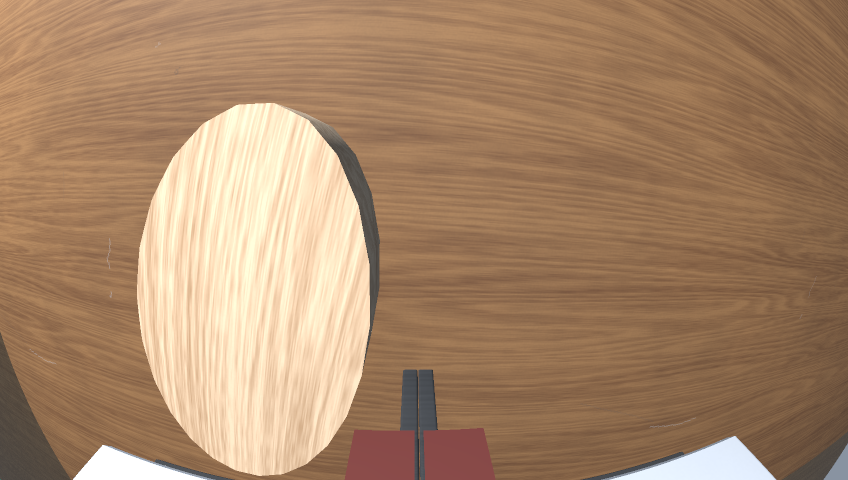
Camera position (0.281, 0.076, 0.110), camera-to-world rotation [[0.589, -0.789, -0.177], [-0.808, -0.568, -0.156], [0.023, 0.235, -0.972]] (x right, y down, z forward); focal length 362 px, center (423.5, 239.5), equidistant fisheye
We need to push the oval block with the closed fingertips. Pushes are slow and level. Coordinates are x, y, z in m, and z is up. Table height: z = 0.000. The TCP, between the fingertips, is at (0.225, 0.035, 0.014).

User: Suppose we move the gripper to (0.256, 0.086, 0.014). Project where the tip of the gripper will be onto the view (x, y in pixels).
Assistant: (333, 205)

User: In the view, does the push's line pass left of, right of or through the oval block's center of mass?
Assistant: Right of it

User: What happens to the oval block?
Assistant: It slides, and turns counterclockwise by about 15° (seen from above).
